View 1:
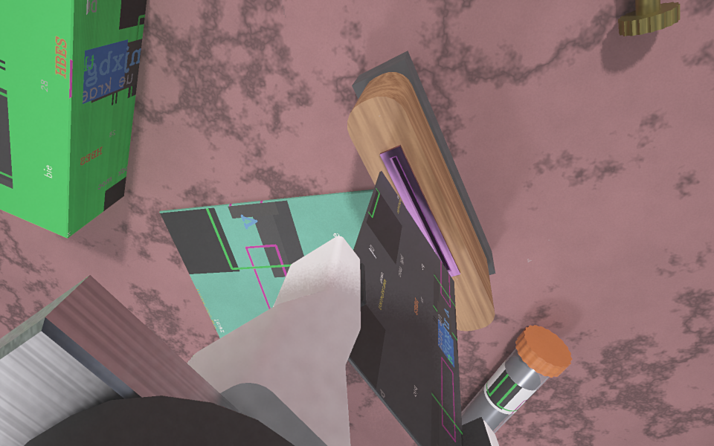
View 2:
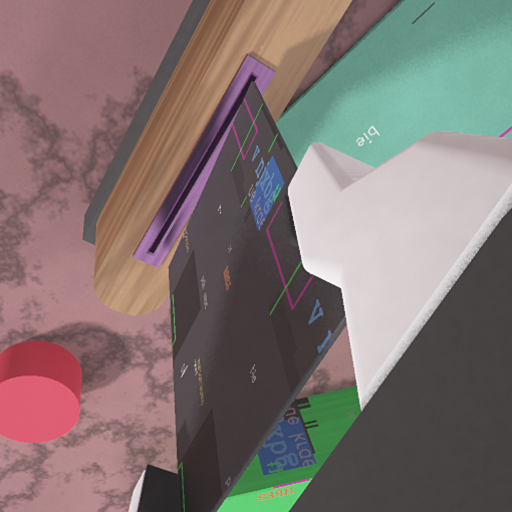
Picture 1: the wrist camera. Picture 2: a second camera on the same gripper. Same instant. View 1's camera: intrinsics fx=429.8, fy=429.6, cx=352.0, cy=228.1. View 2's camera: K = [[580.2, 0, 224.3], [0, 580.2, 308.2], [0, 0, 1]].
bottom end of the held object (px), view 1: [418, 229]
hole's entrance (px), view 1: [422, 218]
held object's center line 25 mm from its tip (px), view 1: [415, 264]
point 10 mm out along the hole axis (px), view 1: [421, 231]
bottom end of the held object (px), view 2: [207, 183]
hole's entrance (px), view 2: [199, 171]
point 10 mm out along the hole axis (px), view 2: [204, 186]
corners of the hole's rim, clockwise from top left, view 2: [250, 77], [255, 80], [155, 252], [150, 250]
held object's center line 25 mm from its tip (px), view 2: [216, 231]
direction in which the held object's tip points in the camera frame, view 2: [-0.10, -0.60, 0.80]
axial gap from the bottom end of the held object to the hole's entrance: 6.7 mm
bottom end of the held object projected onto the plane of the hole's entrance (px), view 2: [204, 173]
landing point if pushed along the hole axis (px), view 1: [419, 220]
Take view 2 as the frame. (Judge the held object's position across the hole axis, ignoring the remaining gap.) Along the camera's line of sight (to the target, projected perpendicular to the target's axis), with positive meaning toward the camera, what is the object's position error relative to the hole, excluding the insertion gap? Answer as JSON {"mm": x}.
{"mm": -0.9}
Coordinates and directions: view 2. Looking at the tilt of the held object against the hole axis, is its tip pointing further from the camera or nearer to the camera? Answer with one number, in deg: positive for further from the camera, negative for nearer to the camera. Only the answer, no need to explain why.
-1
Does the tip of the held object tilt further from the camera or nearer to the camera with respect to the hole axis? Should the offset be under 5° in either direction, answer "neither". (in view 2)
neither
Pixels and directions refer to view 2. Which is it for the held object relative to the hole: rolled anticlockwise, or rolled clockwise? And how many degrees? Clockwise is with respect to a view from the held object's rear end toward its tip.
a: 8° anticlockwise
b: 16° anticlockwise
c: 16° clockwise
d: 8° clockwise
a
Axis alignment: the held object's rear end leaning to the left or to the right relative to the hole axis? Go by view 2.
left
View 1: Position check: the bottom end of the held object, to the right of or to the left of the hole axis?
left
